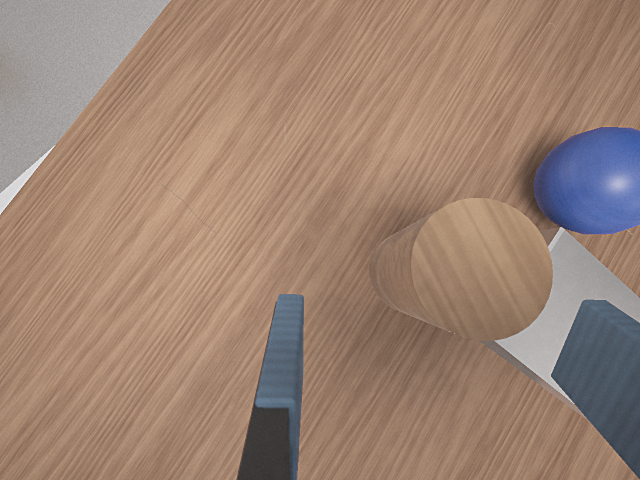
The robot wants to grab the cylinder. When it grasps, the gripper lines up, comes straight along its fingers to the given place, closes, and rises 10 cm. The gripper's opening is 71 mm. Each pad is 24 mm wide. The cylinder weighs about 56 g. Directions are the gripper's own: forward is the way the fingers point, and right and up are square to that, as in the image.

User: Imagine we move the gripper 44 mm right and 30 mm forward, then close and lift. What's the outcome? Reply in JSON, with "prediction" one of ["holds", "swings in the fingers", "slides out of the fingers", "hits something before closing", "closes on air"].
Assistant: {"prediction": "hits something before closing"}

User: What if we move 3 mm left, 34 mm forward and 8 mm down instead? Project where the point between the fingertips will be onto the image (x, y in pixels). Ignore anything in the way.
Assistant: (391, 293)

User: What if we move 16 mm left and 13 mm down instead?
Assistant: (371, 373)

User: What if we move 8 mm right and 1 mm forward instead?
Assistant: (461, 335)
